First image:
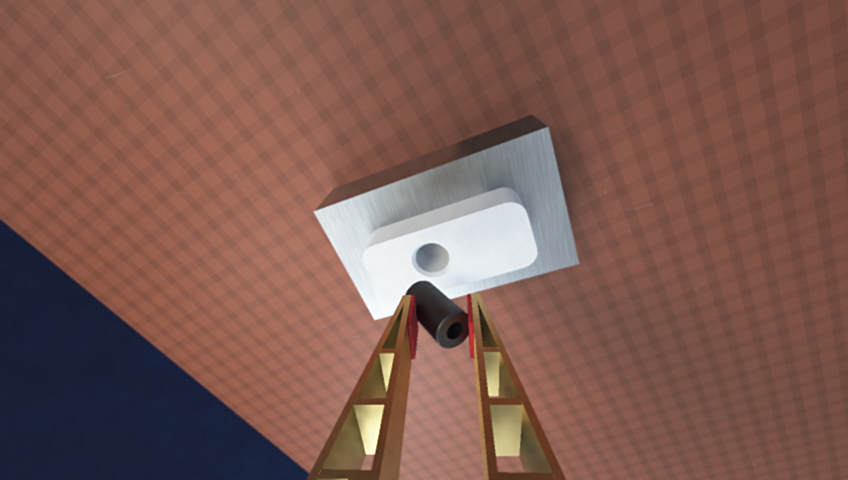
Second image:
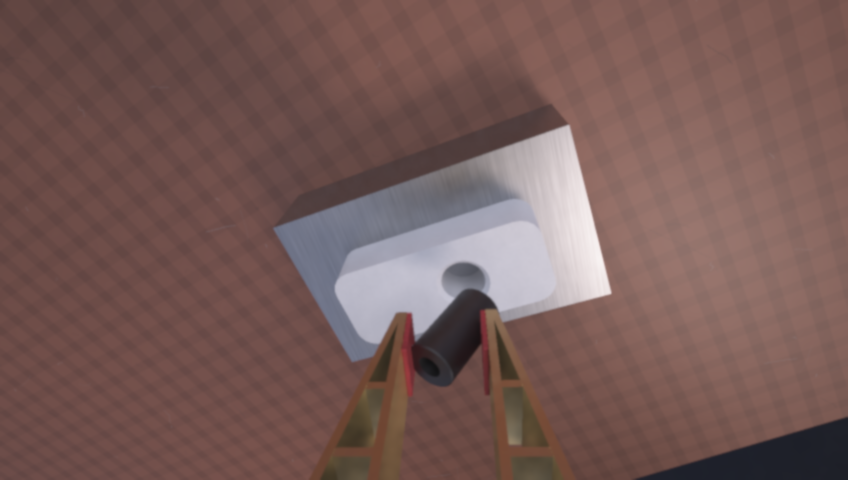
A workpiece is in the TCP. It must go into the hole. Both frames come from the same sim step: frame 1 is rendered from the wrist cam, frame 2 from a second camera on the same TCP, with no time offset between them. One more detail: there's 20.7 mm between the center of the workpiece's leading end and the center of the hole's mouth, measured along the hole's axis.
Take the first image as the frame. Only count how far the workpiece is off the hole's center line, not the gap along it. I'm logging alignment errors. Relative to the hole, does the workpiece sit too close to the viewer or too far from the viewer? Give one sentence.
It sits too far from the viewer.
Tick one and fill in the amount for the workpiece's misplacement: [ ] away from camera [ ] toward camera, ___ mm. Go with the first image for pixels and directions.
Away from camera, 5.3 mm
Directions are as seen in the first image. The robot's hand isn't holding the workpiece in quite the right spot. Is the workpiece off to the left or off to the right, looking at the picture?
It's off to the left.
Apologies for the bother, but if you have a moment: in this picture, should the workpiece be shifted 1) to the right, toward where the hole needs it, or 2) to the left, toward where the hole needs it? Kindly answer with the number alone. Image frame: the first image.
1
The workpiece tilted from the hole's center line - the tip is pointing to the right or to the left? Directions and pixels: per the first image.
Left
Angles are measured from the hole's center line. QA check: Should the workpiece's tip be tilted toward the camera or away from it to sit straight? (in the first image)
The tip should be tilted 11° toward the camera.
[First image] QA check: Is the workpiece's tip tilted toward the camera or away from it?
The tip is tilted 11° away from the camera.
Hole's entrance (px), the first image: (432, 259)
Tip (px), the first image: (420, 296)
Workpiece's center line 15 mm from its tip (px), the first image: (438, 314)
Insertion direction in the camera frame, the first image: [0.06, -0.47, 0.88]
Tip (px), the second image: (478, 308)
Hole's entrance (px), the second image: (463, 283)
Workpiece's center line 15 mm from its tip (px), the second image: (452, 339)
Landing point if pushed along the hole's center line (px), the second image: (475, 272)
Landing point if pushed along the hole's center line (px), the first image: (423, 269)
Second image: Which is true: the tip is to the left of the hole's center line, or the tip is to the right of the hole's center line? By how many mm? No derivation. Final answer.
4.4 mm right
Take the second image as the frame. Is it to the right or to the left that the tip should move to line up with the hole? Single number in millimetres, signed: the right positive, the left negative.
-4.4
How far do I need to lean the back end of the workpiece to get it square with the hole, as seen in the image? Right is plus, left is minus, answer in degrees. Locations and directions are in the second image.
31°
